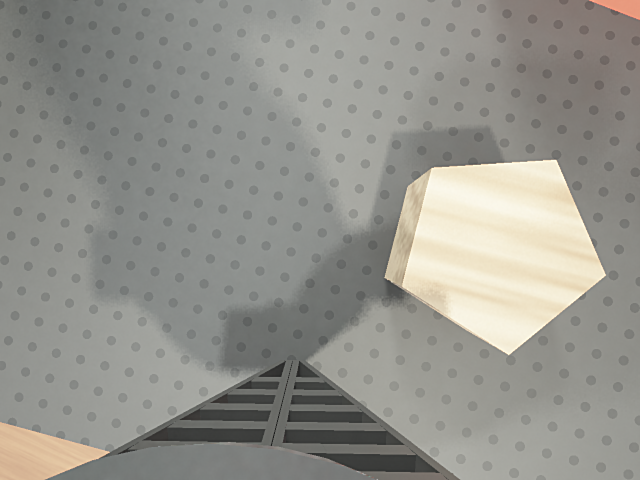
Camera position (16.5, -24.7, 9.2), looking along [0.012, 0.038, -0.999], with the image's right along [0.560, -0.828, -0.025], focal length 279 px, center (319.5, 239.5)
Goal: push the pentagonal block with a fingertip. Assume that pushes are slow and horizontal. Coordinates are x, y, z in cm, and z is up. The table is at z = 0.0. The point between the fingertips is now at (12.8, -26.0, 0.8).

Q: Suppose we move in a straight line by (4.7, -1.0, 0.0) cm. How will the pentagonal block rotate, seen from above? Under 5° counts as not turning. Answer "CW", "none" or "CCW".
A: CW
